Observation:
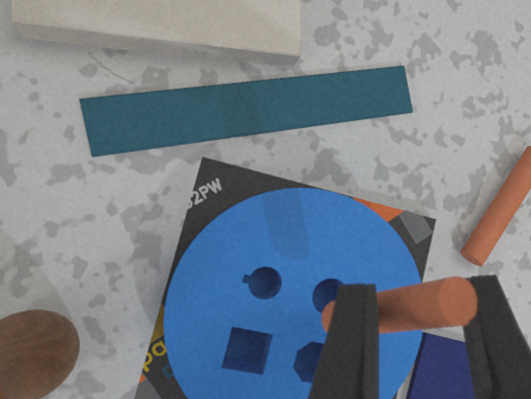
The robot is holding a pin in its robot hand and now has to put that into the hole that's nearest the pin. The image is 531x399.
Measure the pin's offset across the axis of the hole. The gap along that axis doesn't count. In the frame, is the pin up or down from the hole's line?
It's down from the line in the frame.

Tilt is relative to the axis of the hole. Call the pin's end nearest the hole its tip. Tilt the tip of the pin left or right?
Right

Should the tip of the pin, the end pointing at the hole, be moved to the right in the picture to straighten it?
Yes

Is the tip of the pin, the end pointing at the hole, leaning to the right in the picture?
No

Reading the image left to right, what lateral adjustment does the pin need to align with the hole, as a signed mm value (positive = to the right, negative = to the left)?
+1 mm

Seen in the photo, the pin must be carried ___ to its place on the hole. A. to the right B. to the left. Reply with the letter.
A

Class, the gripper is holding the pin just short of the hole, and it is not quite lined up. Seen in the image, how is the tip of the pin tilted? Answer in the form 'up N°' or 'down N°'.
down 10.4°

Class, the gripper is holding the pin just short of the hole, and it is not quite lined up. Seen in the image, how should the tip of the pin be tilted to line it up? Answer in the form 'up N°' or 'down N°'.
up 10.4°
